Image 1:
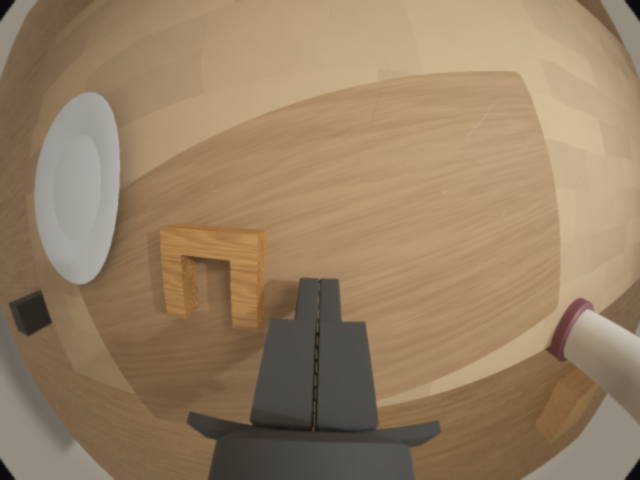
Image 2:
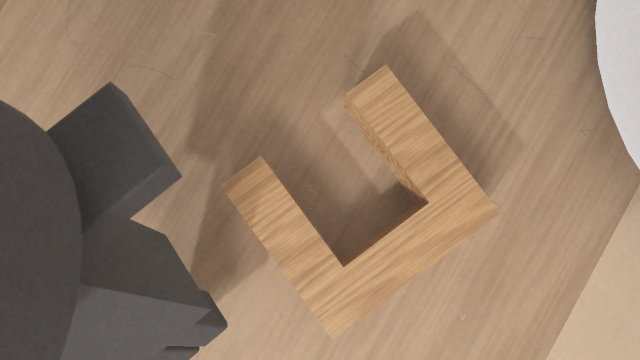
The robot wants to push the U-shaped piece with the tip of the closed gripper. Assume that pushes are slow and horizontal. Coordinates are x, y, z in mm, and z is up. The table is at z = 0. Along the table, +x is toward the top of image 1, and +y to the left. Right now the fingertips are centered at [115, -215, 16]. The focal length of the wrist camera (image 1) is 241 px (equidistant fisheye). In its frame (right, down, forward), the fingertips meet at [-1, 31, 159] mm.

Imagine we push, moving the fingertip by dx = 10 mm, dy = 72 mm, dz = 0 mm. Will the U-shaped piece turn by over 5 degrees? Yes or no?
No

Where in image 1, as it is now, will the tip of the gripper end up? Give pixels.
[217, 270]

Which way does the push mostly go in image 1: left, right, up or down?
left

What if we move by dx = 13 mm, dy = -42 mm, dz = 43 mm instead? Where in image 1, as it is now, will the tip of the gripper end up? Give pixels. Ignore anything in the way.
[402, 290]
